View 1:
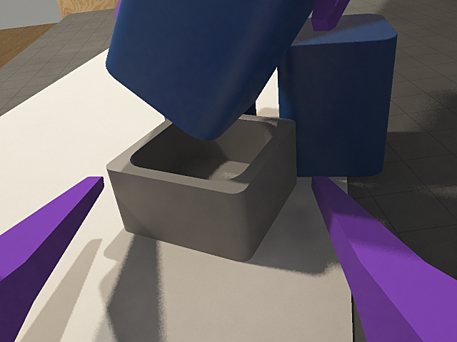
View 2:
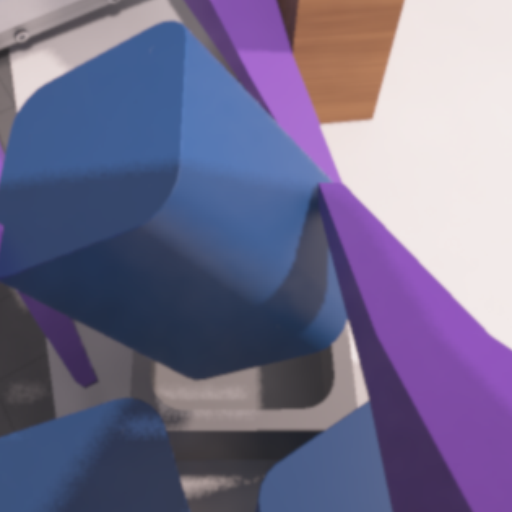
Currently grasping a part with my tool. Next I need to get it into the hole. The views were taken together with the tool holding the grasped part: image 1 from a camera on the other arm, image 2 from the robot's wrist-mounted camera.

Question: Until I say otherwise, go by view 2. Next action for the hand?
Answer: Tilt the part's rear end 34° right, pivoting on its bottom. Shift the part 3 mm left and 1 mm to the near side. Then guide it straight in.
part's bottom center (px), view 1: [187, 80]
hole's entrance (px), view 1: [205, 142]
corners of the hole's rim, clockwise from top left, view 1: [120, 163], [185, 113], [283, 123], [233, 184]
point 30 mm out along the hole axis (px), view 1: [192, 58]
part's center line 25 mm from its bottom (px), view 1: [217, 13]
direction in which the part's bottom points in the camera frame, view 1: [-0.41, 0.60, 0.69]
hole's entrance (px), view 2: [241, 321]
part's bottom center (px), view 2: [255, 274]
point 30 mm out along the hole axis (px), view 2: [244, 262]
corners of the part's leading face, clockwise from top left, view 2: [182, 221], [334, 164], [353, 344], [174, 387]
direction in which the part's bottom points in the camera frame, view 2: [0.56, 0.49, 0.67]
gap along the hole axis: 23 mm
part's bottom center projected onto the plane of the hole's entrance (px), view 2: [252, 318]
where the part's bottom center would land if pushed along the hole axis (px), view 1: [197, 142]
